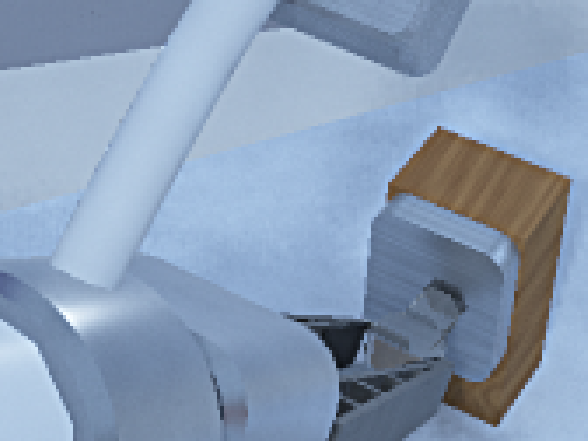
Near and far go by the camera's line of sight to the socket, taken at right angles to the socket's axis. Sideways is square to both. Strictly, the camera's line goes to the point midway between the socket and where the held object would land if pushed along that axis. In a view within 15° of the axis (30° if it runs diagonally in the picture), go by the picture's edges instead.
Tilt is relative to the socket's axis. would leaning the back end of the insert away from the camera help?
no
